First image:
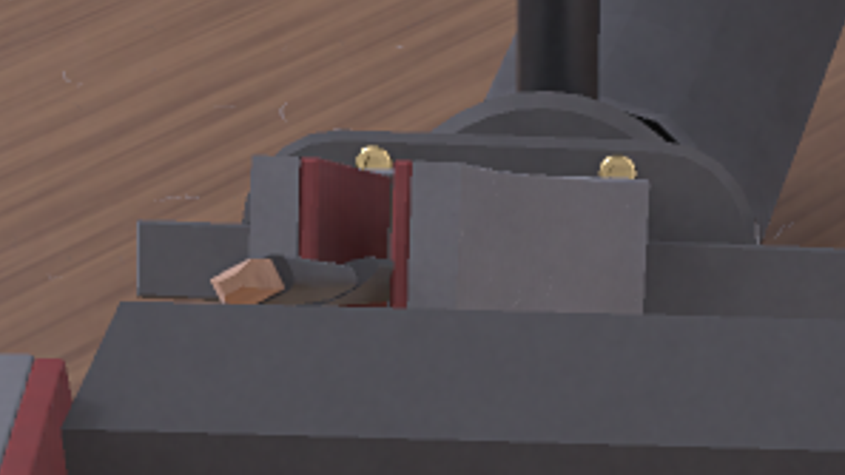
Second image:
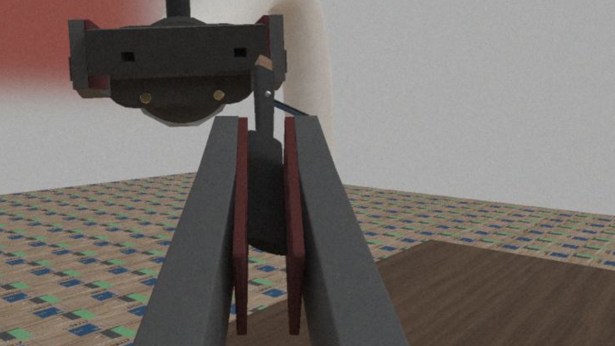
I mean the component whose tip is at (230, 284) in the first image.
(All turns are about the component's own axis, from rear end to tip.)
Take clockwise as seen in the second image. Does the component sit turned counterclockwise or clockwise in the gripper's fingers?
Clockwise
